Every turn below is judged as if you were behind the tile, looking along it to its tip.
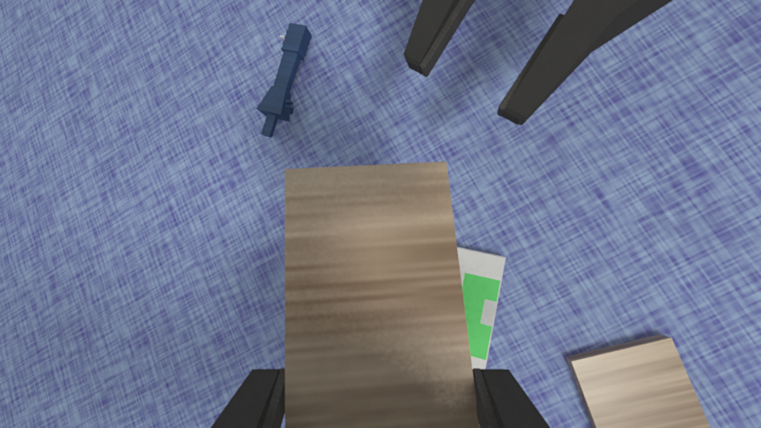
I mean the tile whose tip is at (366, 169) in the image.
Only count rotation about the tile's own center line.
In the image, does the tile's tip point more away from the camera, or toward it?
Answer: Away
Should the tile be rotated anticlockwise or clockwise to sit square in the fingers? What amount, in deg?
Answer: Anticlockwise, 2.5°
